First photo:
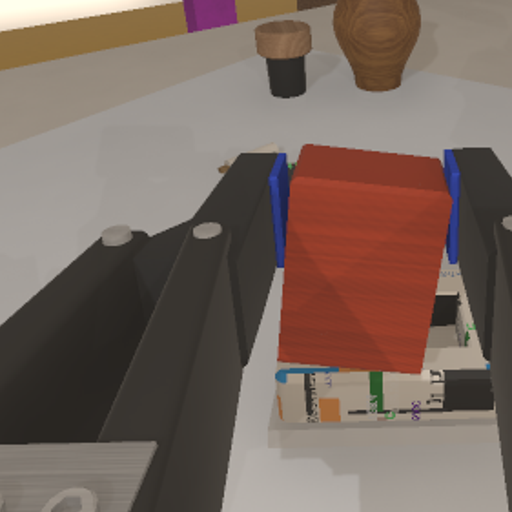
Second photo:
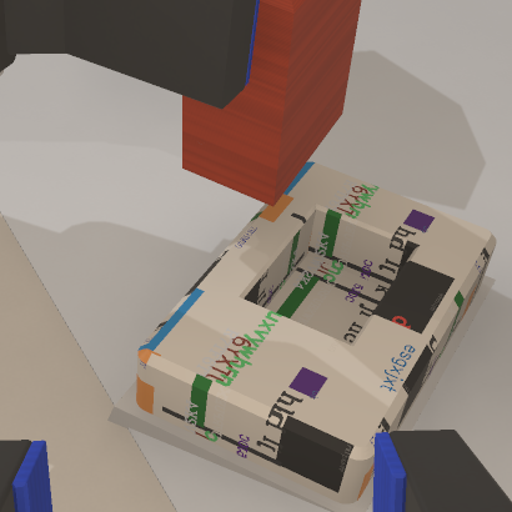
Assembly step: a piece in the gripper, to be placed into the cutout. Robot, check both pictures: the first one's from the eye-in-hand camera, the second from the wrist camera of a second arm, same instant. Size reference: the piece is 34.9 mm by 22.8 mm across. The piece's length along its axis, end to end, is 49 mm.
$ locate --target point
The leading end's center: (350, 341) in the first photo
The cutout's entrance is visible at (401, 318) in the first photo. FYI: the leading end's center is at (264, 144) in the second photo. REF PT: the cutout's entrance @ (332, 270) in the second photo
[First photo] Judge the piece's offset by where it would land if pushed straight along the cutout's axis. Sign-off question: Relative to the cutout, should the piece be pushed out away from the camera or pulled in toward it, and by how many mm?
Out away from the camera, 26.6 mm
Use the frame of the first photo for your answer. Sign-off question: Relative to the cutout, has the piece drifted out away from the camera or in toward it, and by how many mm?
In toward the camera, 26.6 mm
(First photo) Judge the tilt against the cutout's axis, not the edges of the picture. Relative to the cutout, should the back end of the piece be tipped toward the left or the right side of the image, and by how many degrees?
Toward the left side, 8 degrees
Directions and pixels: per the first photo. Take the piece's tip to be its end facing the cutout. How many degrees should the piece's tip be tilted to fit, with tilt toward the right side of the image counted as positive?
8°
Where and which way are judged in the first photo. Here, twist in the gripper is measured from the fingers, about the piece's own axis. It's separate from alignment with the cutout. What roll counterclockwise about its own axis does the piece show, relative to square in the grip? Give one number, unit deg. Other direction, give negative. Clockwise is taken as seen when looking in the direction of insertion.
0
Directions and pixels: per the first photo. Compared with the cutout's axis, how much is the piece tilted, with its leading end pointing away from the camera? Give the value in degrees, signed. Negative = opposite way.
-1
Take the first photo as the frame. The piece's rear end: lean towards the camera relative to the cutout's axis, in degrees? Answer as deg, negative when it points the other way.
-1
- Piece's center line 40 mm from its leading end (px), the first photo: (368, 203)
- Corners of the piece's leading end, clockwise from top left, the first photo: (293, 311), (409, 322), (415, 374), (282, 362)
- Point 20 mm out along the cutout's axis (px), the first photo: (401, 263)
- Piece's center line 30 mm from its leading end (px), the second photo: (274, 29)
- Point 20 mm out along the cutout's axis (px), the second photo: (349, 196)
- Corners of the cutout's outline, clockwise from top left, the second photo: (316, 206), (415, 245), (351, 342), (243, 296)
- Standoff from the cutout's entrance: 14.0 mm
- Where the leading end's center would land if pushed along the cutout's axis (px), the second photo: (257, 194)
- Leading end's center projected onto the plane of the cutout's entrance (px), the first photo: (352, 382)
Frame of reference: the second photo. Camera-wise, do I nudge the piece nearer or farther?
nearer
